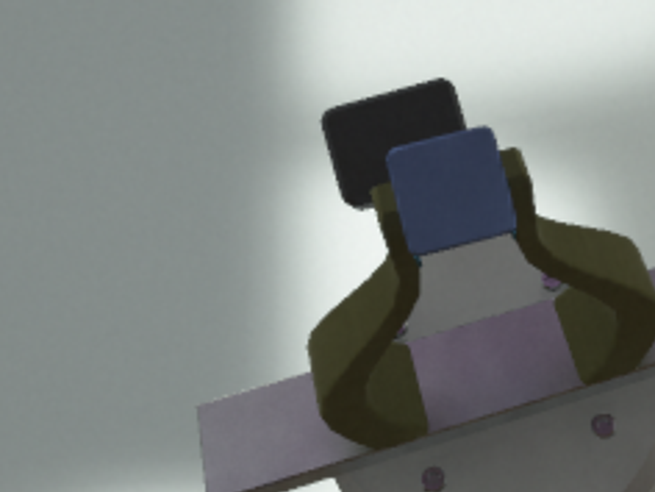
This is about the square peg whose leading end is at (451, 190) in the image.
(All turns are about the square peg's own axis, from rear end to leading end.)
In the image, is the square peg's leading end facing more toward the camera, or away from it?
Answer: Toward
